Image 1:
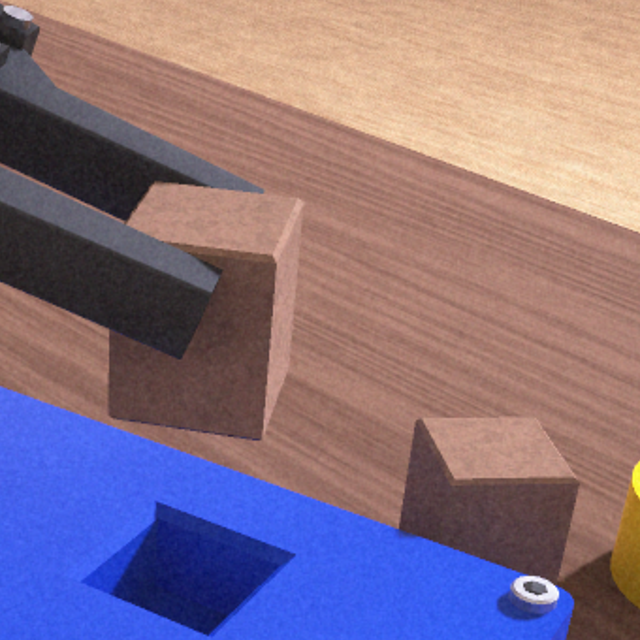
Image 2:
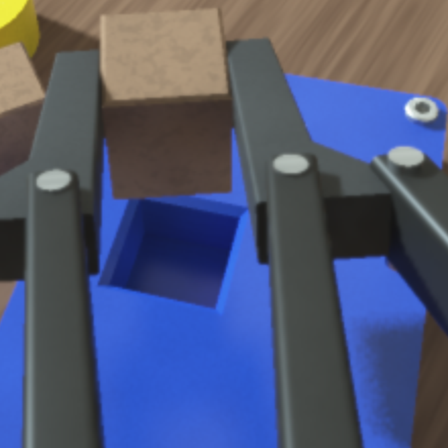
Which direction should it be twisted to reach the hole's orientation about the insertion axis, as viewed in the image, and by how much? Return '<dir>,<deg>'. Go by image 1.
clockwise,19
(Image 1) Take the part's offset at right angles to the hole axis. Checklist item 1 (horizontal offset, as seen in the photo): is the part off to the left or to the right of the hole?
Right
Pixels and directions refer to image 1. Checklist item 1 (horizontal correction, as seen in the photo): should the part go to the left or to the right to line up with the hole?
Left
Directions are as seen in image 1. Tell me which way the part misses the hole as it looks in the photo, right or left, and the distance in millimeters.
Right, 1 millimeter
